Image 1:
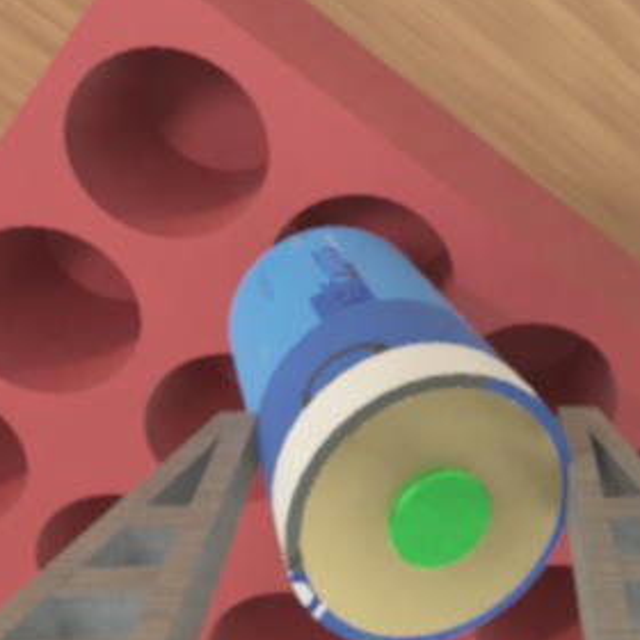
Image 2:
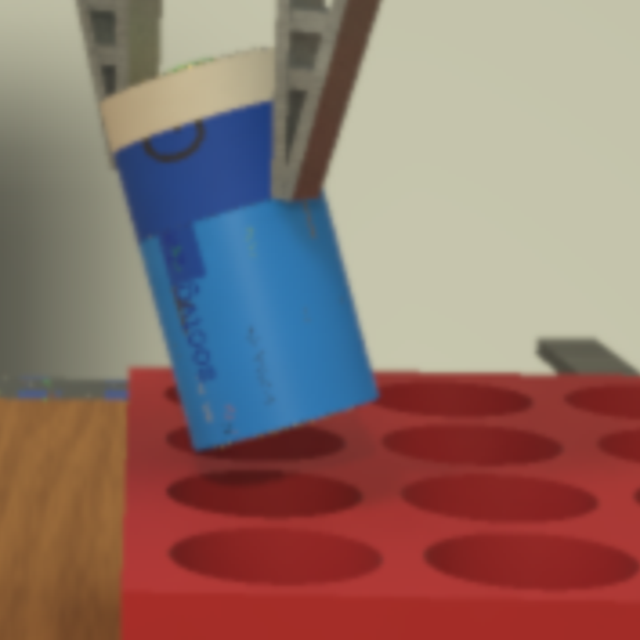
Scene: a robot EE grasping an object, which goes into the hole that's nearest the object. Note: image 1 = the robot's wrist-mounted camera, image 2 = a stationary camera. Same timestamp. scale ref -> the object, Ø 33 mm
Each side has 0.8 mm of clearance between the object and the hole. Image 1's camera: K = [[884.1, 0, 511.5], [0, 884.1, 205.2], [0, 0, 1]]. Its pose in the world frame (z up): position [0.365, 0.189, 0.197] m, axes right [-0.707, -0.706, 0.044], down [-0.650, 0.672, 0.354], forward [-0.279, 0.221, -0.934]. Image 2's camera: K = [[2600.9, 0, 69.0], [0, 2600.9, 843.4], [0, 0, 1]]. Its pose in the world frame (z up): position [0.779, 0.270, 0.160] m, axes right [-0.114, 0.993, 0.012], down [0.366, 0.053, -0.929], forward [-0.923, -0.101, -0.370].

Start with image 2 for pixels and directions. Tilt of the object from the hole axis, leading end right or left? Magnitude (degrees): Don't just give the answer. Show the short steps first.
Leading end at [287, 425]
50 mm back along its center line: [209, 139]
If it were straight, that would be at [300, 127]
The difference has a component of 90.5 px left
At about 5.96 px/mm, that's 90.5 / 5.96 = 15.2 mm
Its rear end leans asin(15.2 / 50) = 18° that way, so its leading end points right
=> right, 18°
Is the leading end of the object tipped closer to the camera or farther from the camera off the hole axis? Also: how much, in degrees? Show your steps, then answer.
If it were straight, the object would be seen about 78° from end-on
It's seen about 88° from end-on
Its rear end leans 88 - 78 = 10° farther from the camera, so its leading end points closer to the camera
=> closer, 10°
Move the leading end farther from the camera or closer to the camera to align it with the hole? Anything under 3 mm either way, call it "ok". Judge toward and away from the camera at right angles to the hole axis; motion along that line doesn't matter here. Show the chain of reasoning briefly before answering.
Image 2: leading end at [287, 425], hole at [264, 493]
Image 1: leading end at [330, 320], hole at [361, 282]
Let g be the gap along the axis, d the offset away from image 2's camera, and s the offset to the right in image 2
s ≈ 3.4 mm
In image 2 it looks 11.7 mm out along the axis: 0.97 g + 0.24 d = 11.7
In image 1 it looks -3.4 mm across the axis (right is positive): 0.89 d - 0.45 s = -3.4
Solving: g = 12.6 mm, d = -2.1 mm
=> ok
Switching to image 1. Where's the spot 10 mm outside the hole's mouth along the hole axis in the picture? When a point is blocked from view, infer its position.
[354, 307]
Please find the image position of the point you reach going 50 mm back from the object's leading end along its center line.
[411, 465]
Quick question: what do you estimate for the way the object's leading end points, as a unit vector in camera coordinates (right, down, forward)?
[-0.38, -0.23, 0.90]
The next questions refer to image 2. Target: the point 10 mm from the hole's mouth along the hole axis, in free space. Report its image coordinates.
[267, 437]
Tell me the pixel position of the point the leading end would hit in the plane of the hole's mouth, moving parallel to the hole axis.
[284, 496]
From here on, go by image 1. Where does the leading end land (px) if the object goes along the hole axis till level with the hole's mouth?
[340, 287]
